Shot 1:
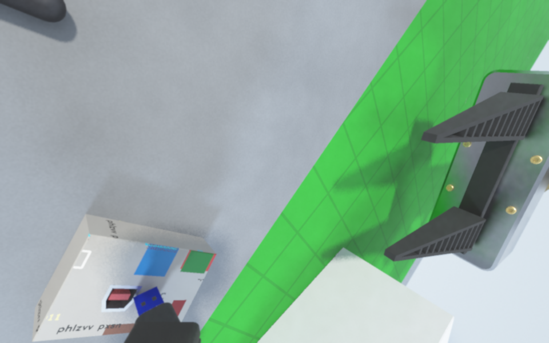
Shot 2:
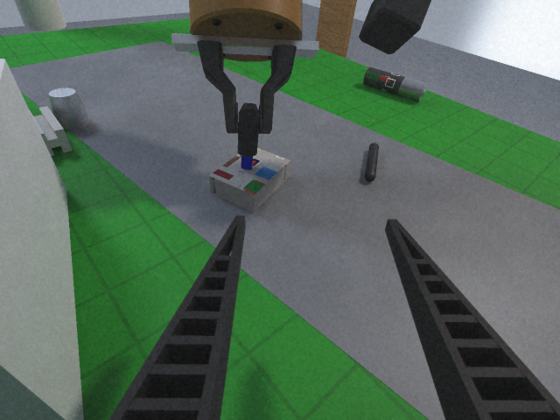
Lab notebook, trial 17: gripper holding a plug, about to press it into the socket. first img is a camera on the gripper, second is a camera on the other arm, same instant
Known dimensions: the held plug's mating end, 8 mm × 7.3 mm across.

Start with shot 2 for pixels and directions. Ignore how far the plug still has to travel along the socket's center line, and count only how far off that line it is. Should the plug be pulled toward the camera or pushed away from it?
pushed
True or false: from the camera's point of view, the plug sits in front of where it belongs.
True
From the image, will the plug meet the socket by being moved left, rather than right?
No
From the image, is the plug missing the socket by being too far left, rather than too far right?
Yes
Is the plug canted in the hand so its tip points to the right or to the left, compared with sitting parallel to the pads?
left
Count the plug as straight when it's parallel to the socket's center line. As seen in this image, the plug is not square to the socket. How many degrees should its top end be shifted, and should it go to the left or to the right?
3.1 degrees, to the left
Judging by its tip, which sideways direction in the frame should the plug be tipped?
Right
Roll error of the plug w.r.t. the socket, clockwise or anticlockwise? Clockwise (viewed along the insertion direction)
anticlockwise
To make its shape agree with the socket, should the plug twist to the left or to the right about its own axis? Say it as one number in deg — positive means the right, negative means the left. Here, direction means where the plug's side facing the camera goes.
-35.8
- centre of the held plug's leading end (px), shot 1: (147, 299)
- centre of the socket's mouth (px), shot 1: (120, 298)
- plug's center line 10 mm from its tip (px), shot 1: (154, 317)
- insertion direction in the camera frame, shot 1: [-0.63, -0.29, 0.72]
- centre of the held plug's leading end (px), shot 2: (246, 166)
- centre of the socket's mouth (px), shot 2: (252, 161)
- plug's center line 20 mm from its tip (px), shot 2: (247, 140)
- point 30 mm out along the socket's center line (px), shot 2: (252, 122)
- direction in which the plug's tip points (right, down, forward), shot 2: [-0.13, 0.75, 0.65]
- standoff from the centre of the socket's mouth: 1 mm
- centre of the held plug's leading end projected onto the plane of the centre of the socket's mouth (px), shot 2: (246, 168)
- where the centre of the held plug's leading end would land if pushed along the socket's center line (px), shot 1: (146, 296)
